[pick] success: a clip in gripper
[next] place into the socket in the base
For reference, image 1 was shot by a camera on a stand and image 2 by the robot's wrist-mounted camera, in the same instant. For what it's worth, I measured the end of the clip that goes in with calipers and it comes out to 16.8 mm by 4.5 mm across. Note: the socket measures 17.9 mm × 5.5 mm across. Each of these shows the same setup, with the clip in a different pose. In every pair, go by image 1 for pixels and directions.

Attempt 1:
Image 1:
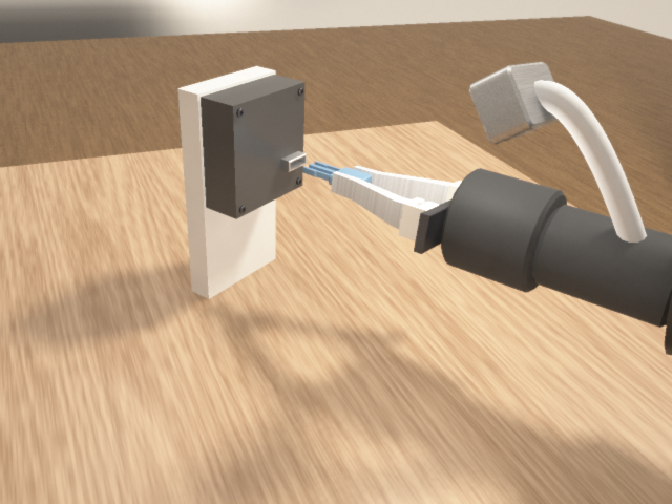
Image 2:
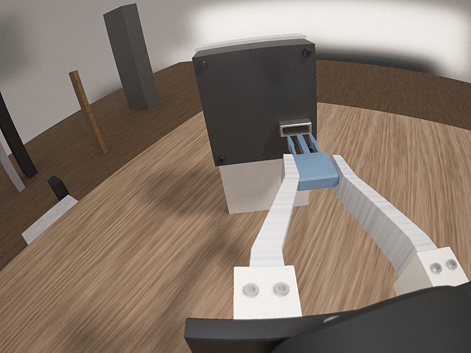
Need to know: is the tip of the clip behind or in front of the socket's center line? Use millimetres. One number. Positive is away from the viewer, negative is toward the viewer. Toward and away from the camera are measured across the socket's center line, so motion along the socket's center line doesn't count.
-0.1
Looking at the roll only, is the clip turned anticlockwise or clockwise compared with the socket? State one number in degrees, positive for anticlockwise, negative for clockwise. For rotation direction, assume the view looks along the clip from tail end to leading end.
0
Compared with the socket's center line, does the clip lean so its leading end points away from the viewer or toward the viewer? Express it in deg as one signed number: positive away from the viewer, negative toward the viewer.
0
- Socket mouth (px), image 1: [298, 162]
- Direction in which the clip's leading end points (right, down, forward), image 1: [-0.82, -0.31, 0.48]

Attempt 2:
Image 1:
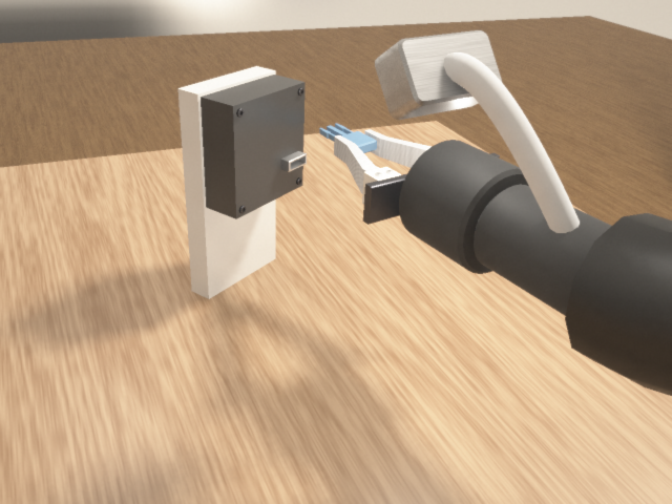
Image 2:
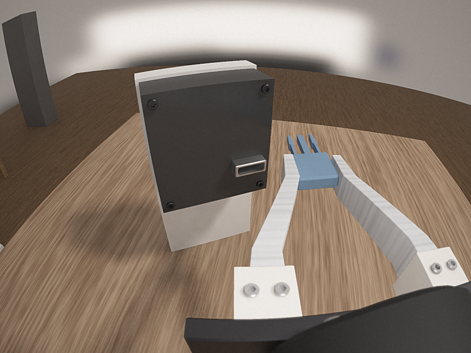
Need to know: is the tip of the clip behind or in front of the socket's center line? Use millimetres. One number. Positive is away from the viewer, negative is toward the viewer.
+18.2
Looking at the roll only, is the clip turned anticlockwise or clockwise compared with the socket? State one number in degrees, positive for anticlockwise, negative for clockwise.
+5
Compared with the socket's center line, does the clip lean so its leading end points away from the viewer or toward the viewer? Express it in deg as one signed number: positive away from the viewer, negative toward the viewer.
+19
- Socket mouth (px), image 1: [298, 162]
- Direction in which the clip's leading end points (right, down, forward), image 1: [-0.56, -0.43, 0.71]

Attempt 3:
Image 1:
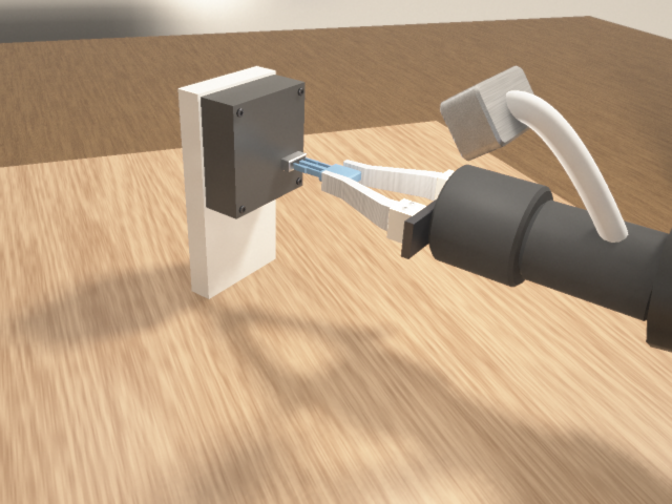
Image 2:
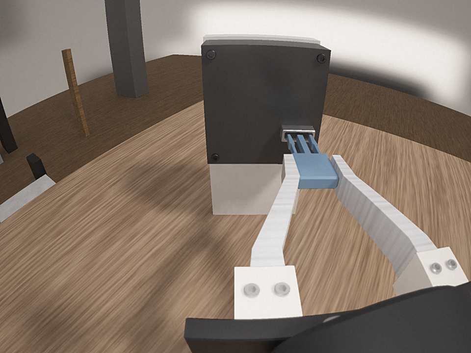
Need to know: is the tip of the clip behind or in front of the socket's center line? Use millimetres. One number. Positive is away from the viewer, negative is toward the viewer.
0.0
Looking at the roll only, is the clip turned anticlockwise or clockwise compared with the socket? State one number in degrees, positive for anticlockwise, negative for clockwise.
0
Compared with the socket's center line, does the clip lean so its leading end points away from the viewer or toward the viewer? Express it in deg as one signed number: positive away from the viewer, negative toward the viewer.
0
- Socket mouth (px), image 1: [298, 162]
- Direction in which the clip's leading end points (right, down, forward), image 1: [-0.82, -0.31, 0.48]

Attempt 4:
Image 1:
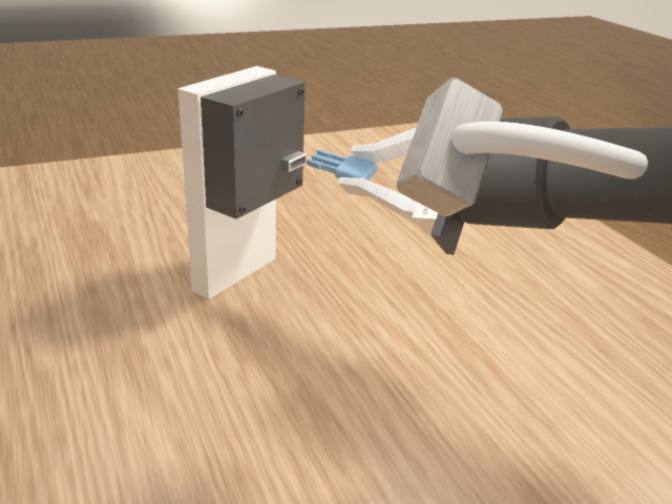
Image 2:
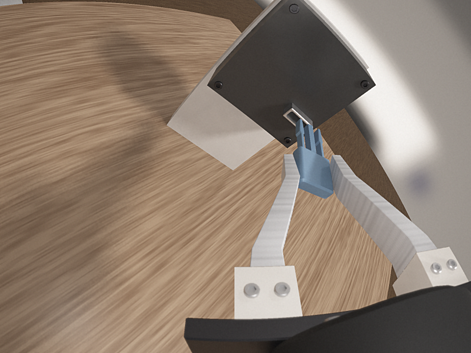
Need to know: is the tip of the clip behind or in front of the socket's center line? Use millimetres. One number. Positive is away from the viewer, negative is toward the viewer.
-3.8
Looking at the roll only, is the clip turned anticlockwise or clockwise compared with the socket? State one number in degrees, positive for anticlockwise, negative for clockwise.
+12
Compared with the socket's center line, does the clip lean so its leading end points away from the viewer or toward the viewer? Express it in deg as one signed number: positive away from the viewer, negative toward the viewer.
-6
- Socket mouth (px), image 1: [298, 162]
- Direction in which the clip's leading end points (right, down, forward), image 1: [-0.87, -0.31, 0.39]

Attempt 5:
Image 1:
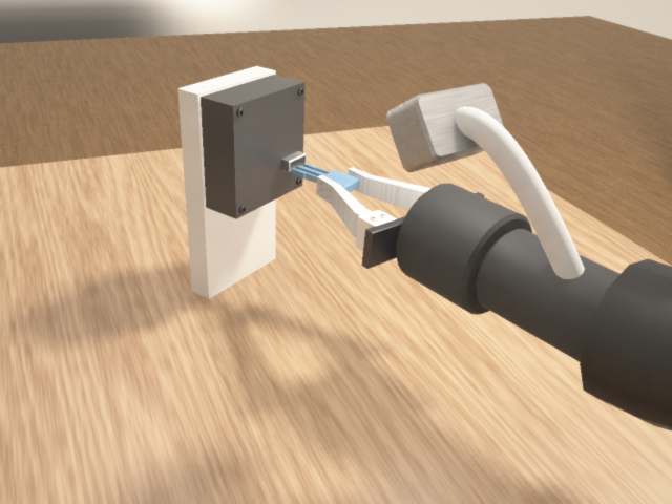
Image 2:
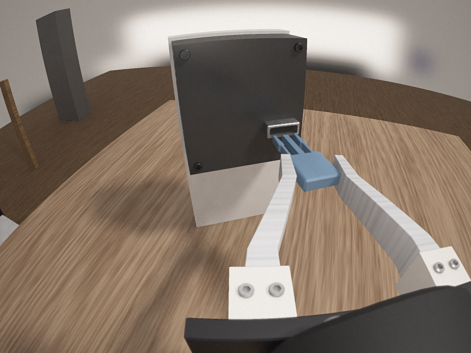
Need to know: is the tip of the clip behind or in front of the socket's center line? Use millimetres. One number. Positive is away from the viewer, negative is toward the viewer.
+2.3
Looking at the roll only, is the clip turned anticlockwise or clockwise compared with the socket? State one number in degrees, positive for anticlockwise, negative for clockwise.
-2
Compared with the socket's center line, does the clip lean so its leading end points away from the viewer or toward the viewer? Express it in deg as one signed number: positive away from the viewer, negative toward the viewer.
-2
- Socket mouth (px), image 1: [298, 162]
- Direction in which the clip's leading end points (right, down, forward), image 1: [-0.83, -0.33, 0.45]

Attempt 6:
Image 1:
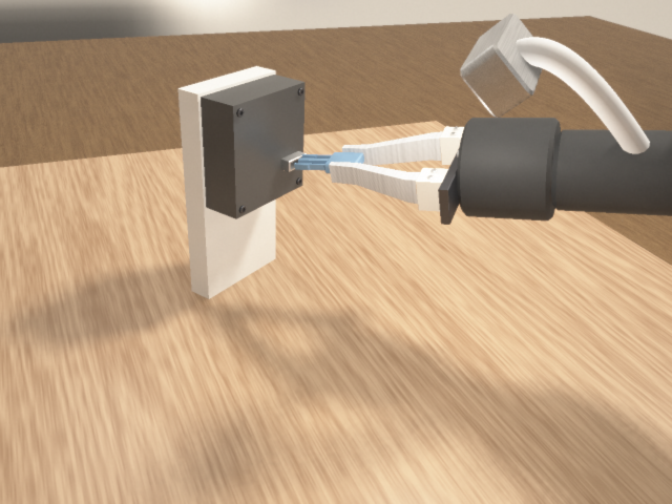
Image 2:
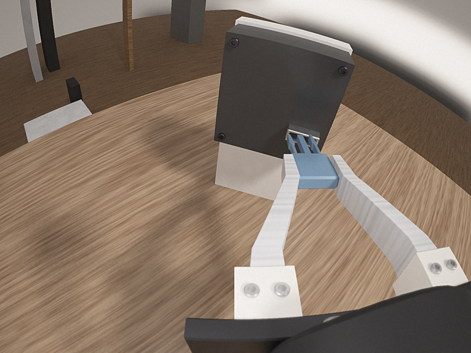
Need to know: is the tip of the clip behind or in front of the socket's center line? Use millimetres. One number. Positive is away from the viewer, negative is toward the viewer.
-3.1
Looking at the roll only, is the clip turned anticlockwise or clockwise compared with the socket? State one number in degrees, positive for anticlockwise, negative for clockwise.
+9
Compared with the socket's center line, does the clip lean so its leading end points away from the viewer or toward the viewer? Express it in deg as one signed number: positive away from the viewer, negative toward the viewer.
-8
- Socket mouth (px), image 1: [298, 162]
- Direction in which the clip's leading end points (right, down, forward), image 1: [-0.92, -0.08, 0.38]
